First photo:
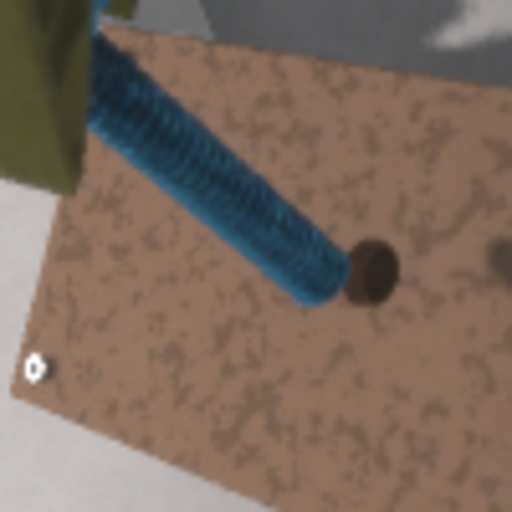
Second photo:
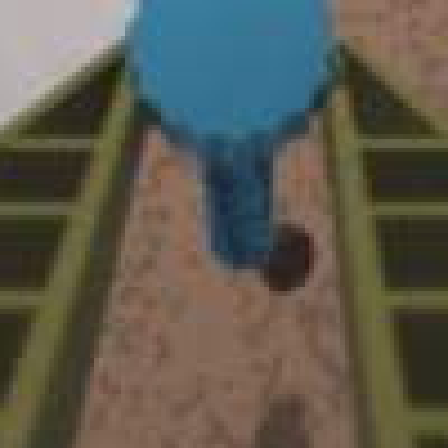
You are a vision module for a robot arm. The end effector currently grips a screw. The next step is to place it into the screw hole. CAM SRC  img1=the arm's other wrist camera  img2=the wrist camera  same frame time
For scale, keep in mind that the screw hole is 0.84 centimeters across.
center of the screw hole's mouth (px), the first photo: (369, 272)
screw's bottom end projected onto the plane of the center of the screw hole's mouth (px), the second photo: (269, 260)
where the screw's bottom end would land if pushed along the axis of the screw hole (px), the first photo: (370, 289)
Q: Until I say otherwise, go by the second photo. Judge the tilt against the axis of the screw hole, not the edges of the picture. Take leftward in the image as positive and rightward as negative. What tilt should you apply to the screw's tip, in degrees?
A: -21°
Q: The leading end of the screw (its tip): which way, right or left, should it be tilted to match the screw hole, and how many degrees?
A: Right, 21°
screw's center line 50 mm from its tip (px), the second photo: (231, 57)
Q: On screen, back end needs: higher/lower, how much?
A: Lower, 2°
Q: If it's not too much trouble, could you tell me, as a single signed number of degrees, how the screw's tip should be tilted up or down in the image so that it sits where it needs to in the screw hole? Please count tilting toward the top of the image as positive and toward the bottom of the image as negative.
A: +2°
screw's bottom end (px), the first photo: (322, 278)
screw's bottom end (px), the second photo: (240, 238)
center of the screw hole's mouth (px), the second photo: (284, 257)
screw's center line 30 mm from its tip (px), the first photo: (158, 136)
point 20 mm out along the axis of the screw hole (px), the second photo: (225, 210)
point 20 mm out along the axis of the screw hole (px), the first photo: (269, 247)
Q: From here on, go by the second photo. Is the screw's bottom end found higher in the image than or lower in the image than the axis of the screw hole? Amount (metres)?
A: lower, 0.0002 m
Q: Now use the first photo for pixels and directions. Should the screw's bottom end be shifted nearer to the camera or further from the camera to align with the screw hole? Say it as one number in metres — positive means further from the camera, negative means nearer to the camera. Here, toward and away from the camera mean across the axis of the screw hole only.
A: 0.0007
